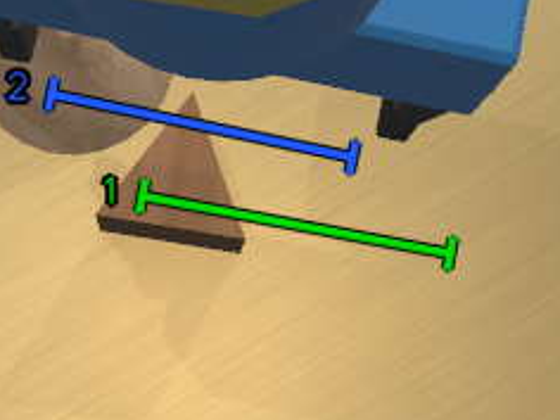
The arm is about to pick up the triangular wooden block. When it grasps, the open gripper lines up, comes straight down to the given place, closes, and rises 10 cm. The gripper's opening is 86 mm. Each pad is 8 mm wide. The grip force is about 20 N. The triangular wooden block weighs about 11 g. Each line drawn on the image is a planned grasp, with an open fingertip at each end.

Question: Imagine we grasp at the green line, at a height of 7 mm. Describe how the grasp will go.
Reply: A finger hits the triangular wooden block on the way in.
